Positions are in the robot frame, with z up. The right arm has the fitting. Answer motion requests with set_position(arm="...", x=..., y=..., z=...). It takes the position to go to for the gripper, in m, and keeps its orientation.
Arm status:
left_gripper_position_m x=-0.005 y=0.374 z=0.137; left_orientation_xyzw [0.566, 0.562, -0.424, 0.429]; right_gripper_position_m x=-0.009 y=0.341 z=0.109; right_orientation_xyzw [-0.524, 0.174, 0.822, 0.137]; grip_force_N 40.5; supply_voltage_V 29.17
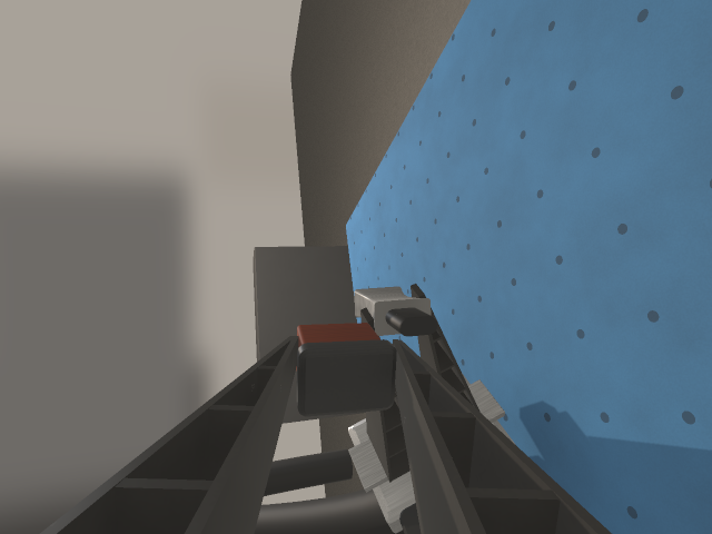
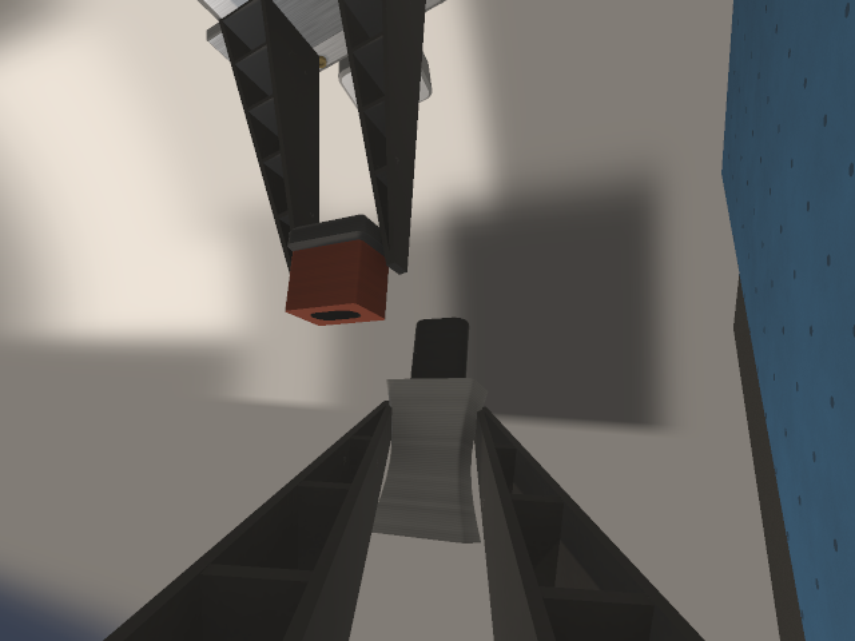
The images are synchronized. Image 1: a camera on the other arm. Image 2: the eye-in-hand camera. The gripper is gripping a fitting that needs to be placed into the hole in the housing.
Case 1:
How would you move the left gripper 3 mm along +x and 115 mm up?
set_position(arm="left", x=-0.002, y=0.374, z=0.252)
